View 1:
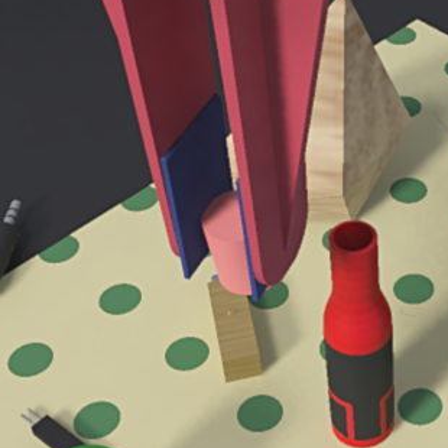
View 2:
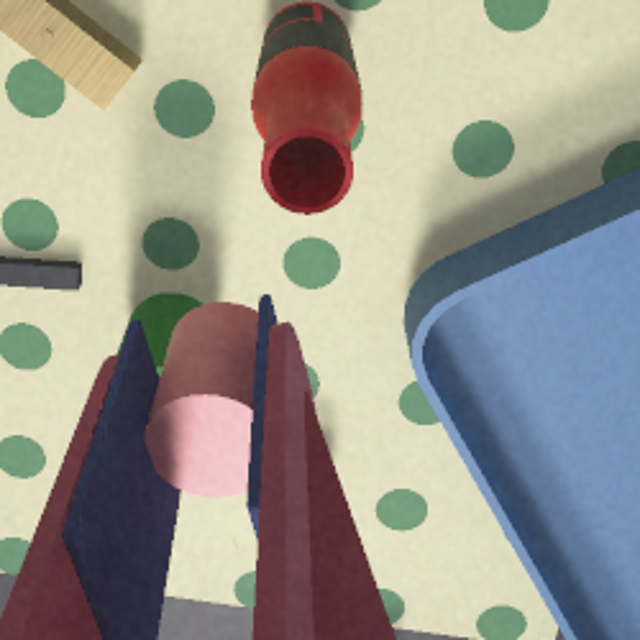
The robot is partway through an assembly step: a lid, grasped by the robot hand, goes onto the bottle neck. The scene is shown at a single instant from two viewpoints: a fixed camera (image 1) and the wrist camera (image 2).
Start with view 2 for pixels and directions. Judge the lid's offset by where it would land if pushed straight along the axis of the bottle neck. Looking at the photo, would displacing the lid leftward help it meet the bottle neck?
No
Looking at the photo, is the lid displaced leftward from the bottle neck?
Yes
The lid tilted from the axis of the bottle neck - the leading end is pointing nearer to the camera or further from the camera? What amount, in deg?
nearer, 5°
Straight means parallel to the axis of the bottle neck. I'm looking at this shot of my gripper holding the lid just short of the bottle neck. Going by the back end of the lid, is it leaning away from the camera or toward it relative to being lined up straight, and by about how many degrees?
Away from the camera, 5°
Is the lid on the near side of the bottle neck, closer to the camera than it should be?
No
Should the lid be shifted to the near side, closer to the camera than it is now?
Yes
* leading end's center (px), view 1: (252, 269)
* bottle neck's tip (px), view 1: (353, 236)
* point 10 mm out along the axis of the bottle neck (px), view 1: (351, 208)
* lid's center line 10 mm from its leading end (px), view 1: (244, 242)
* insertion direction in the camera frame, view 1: [-0.03, 0.73, 0.68]
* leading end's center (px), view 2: (227, 348)
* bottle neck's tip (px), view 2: (307, 172)
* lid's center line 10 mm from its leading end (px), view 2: (219, 395)
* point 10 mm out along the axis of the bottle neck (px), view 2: (307, 200)
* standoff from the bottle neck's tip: 3.6 mm
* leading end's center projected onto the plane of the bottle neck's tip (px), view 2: (229, 335)
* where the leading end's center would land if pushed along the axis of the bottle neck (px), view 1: (253, 279)
